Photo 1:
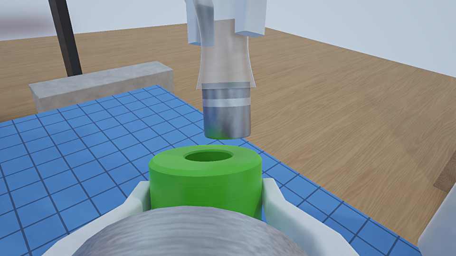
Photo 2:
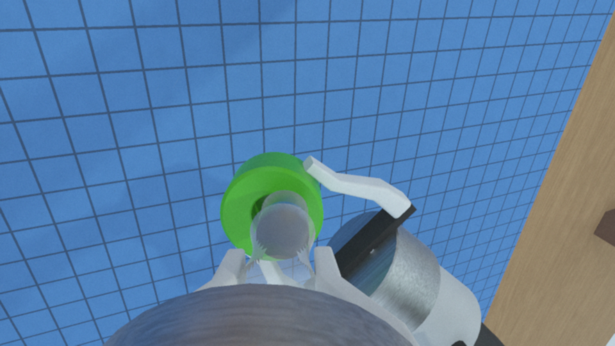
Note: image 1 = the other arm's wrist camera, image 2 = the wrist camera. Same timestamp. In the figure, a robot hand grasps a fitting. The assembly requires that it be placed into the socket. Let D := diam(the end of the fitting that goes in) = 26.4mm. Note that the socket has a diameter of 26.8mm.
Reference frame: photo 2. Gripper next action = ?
Shift the fitting 6.3 mm to the left and 9.0 mm away from the viewer. Then guide it straight in.
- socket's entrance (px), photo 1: (208, 154)
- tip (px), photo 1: (227, 135)
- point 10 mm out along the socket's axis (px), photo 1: (208, 137)
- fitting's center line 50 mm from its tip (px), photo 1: (224, 43)
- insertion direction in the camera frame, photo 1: [0.02, 0.99, 0.14]
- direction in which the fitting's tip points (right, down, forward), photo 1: [0.03, 0.99, 0.15]
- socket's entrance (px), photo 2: (273, 215)
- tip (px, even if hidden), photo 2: (284, 210)
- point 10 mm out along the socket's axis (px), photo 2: (272, 222)
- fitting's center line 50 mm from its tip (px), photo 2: (280, 259)
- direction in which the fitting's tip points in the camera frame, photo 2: [-0.02, -0.33, 0.94]
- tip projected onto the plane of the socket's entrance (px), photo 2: (285, 203)
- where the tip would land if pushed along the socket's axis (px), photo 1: (228, 154)
